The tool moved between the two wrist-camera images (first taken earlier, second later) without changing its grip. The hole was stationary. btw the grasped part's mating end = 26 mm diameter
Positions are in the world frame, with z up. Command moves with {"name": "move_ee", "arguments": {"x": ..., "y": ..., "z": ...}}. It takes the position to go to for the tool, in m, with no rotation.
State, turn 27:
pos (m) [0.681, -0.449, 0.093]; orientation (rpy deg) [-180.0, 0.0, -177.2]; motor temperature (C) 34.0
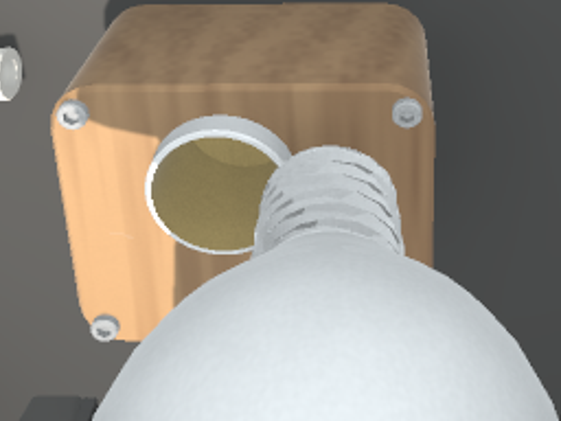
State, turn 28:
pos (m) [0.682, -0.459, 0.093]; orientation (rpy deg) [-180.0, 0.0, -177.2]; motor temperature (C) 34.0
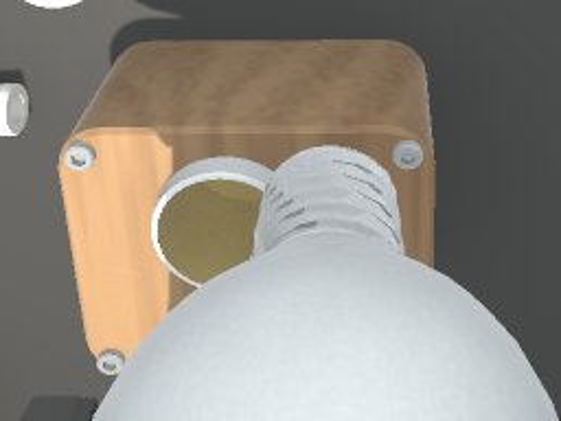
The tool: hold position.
{"name": "move_ee", "arguments": {"x": 0.682, "y": -0.459, "z": 0.093}}
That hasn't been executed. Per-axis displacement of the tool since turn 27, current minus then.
[0.001, -0.010, 0.000]
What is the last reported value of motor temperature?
34.0 C
